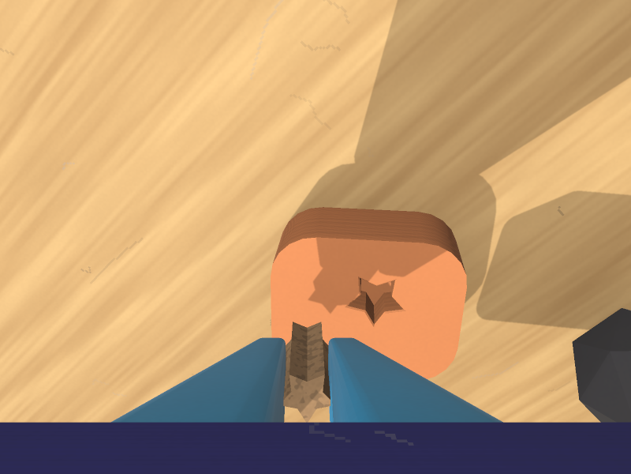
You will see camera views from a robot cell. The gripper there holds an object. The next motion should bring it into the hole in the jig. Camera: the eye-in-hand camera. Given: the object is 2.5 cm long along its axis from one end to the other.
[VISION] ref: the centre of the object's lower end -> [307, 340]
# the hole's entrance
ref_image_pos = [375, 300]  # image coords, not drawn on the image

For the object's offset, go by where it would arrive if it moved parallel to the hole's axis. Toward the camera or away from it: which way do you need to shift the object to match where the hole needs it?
Toward

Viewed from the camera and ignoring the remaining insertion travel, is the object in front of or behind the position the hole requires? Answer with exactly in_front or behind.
behind

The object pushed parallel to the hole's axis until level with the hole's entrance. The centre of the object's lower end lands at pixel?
[310, 317]

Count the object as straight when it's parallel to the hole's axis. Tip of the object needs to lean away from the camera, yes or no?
No

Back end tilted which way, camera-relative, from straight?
Toward the camera.

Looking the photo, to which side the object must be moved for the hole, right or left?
Right

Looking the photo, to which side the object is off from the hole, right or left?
Left

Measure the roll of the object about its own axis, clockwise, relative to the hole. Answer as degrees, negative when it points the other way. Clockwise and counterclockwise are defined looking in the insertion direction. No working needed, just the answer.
-1

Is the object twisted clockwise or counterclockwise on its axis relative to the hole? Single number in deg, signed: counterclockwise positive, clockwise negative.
+1

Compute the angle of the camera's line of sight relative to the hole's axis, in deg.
32°
